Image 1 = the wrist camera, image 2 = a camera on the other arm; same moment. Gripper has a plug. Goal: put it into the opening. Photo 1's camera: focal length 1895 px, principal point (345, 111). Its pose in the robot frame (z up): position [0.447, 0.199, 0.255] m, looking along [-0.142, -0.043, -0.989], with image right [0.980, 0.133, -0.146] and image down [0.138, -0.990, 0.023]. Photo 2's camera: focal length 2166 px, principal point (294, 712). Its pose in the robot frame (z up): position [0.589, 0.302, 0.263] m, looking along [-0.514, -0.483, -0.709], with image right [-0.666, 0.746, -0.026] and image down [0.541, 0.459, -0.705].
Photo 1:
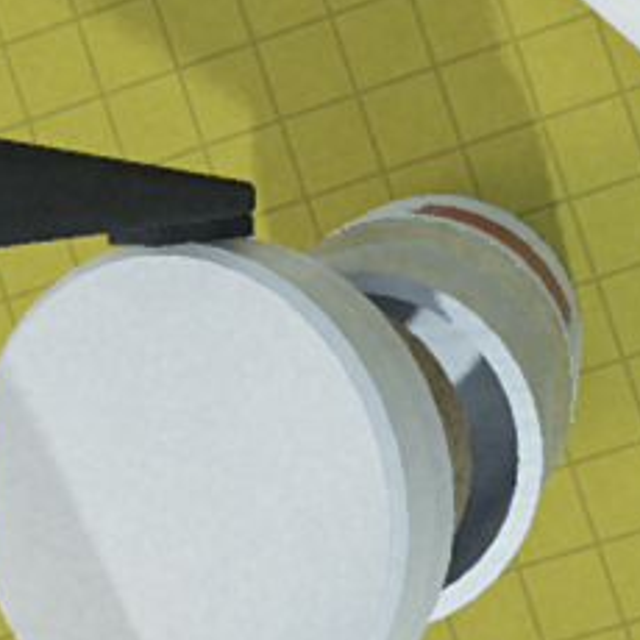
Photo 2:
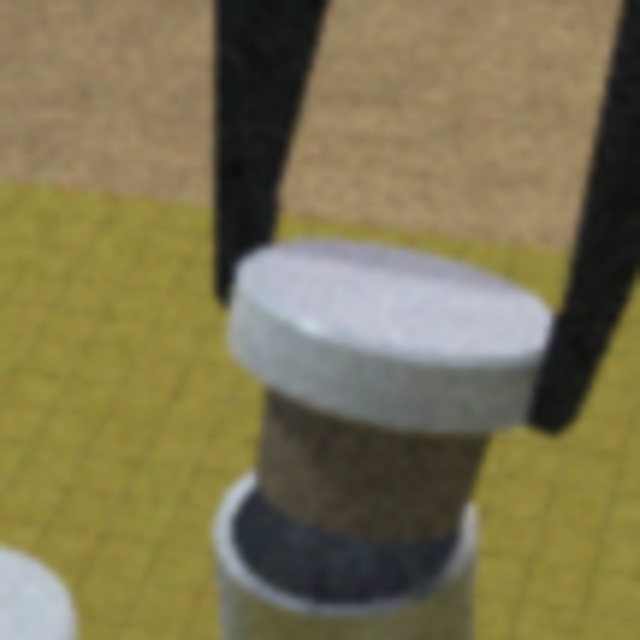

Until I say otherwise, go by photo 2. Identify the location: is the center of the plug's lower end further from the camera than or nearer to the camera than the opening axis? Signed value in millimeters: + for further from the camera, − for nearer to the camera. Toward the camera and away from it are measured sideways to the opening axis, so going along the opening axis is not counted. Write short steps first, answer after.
Photo 2: leading end at (360, 494), opening at (345, 527)
Photo 1: leading end at (333, 449), opening at (358, 452)
Let g be the gap along the axis, d the offset away from photo 2's camera, and s the offset to the right in photo 2
s ≈ 1.9 mm
In photo 2 it looks 4.2 mm out along the axis: 0.76 g + 0.65 d = 4.2
In photo 1 it looks 1.1 mm out along the axis: 0.24 g + 0.9 d - 0.37 s = 1.1
Solving: g = 4.9 mm, d = 0.7 mm
So: 0.7

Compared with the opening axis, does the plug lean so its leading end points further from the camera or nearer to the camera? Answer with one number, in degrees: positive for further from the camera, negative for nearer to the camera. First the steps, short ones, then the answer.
If it were straight, the plug would be seen about 51° from end-on
It's seen about 67° from end-on
Its rear end leans 67 - 51 = 16° further from the camera, so its leading end points nearer to the camera
So: -16
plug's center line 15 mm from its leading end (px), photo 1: (247, 477)
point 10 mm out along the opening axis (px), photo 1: (343, 475)
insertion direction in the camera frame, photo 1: [0.15, -0.02, 0.99]
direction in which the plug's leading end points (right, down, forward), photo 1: [0.48, 0.00, 0.88]
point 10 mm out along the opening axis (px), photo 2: (344, 466)
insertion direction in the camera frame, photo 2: [0.03, 0.70, 0.71]
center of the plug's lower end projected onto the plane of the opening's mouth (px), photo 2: (360, 523)
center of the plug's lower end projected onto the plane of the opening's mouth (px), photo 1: (341, 439)

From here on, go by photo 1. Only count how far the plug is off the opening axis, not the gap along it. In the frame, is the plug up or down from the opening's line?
It's up from the line in the frame.

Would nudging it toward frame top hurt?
Yes
